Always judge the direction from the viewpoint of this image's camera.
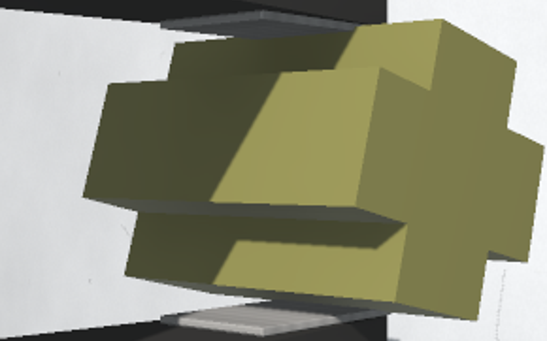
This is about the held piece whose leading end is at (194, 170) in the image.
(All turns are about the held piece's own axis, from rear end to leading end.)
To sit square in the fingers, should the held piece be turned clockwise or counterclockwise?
Counterclockwise
